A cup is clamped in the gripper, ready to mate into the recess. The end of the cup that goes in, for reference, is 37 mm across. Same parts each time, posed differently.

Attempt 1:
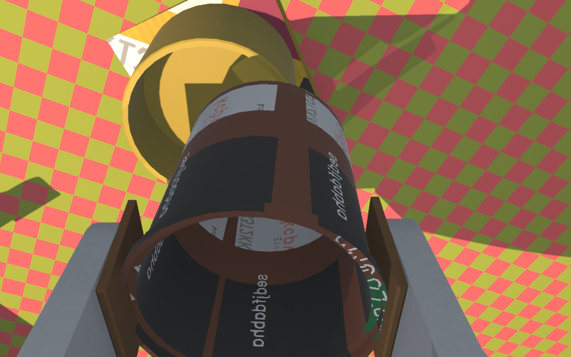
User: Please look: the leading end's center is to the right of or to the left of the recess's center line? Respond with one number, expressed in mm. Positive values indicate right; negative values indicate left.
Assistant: +15

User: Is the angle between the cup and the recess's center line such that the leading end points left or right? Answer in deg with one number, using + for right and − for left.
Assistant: +2.5
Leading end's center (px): (268, 153)
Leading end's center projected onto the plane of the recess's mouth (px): (268, 122)

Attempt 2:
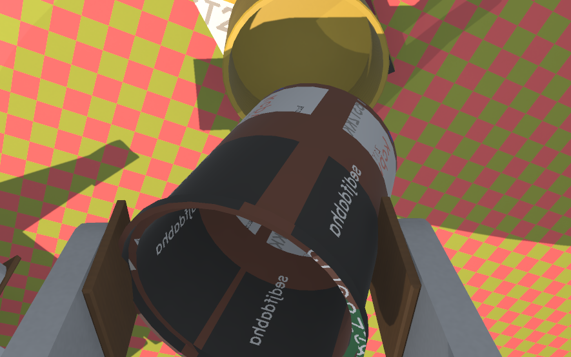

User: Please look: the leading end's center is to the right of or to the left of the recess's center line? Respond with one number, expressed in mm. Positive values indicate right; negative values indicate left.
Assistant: -1

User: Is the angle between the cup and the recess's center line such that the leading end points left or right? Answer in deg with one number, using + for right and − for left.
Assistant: +21.0
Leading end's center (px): (316, 157)
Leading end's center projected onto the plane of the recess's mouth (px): (305, 95)

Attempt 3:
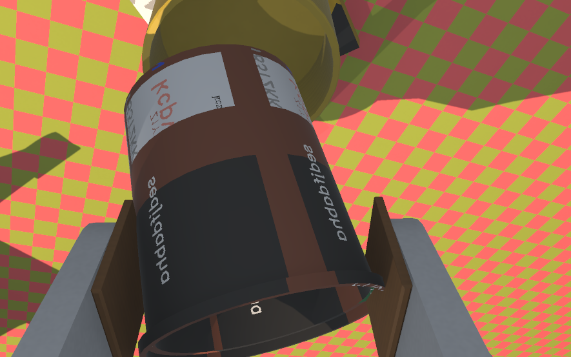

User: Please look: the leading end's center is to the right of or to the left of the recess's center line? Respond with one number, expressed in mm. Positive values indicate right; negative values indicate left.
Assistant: -6

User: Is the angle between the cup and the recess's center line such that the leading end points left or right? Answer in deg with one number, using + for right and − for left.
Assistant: -14.4
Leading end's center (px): (213, 109)
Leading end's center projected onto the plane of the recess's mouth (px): (216, 68)

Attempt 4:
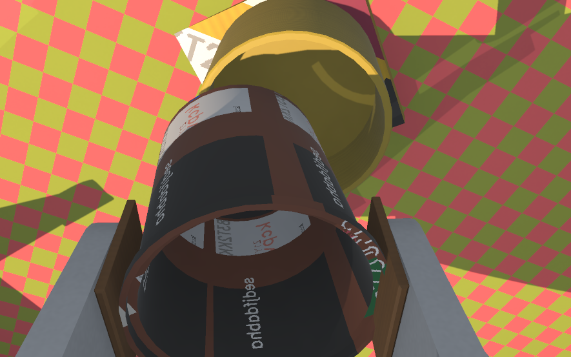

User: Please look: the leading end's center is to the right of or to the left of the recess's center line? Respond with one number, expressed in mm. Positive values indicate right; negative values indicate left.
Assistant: -12

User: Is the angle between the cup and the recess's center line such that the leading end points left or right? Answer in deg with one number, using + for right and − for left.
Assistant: -9.7
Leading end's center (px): (240, 158)
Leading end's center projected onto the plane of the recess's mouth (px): (242, 147)

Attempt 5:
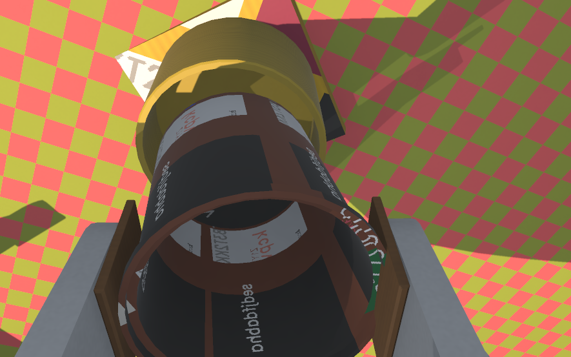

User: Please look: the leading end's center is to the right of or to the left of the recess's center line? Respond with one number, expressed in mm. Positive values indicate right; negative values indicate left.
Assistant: +1

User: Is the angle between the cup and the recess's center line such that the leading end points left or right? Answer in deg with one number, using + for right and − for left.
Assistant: -6.4
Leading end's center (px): (235, 166)
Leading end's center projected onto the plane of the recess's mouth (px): (236, 155)
